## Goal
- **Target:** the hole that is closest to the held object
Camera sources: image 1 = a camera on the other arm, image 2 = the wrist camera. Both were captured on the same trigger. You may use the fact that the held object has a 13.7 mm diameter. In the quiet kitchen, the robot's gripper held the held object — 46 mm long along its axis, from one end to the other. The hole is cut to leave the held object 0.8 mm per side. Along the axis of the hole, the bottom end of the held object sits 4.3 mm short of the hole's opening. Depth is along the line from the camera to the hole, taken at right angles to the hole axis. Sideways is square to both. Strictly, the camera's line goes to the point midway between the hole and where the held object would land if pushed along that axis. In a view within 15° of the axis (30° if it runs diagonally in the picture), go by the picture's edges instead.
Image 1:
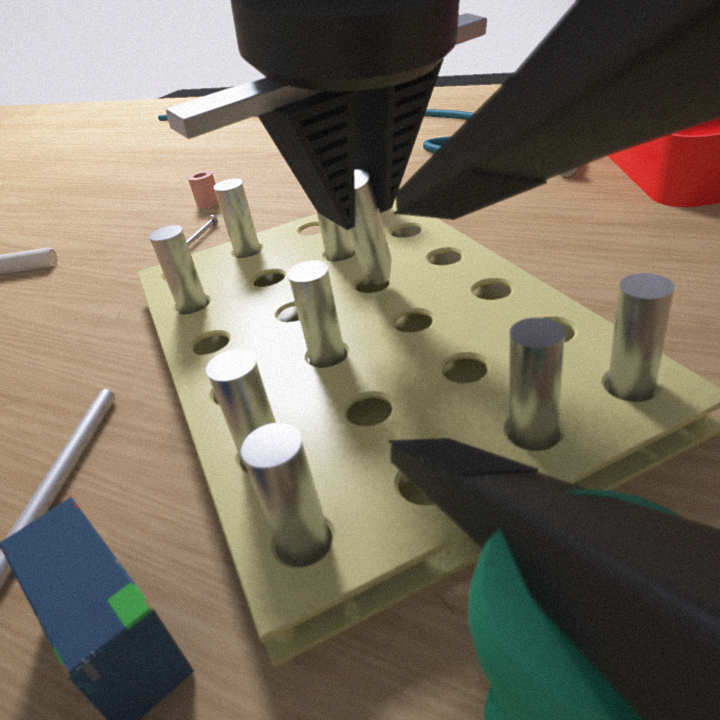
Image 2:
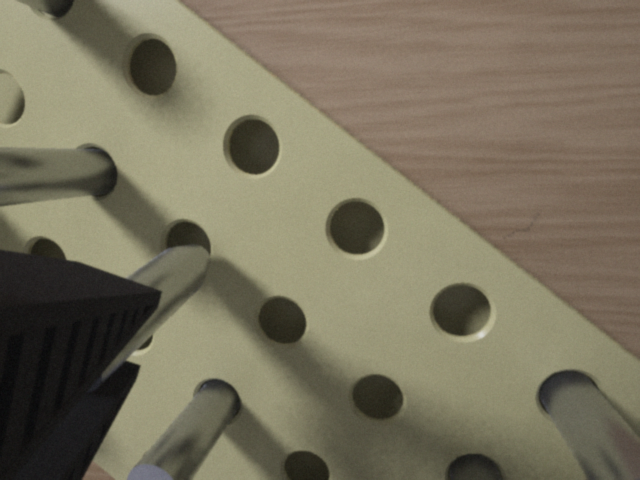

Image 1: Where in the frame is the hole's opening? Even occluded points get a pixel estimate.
(372, 282)
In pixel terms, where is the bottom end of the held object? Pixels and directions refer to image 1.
(380, 277)
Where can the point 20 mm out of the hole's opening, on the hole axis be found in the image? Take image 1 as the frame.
(365, 240)
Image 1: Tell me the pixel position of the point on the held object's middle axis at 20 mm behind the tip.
(368, 239)
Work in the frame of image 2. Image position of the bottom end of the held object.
(196, 257)
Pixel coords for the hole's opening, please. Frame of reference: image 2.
(186, 247)
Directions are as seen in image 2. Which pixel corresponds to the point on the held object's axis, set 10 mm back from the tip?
(177, 273)
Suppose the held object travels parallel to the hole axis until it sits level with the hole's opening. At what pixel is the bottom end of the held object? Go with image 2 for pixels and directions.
(203, 254)
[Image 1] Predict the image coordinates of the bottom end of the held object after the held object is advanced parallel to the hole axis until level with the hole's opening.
(381, 286)
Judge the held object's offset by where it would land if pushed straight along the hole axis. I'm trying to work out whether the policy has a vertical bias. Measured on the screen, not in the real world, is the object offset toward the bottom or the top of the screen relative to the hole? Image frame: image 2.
Bottom
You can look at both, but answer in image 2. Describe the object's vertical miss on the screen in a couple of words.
Too far down
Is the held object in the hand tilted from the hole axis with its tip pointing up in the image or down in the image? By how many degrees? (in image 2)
9° up
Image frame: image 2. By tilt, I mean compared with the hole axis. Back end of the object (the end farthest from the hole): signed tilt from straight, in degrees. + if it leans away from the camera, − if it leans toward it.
6°
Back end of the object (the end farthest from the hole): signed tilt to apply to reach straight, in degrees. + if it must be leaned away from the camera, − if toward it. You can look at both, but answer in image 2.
-6°
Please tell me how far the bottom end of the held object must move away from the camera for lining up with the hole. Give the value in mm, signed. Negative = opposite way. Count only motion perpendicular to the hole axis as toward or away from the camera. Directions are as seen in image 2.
4.3
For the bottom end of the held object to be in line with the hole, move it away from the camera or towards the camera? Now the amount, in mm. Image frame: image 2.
4.3 mm away
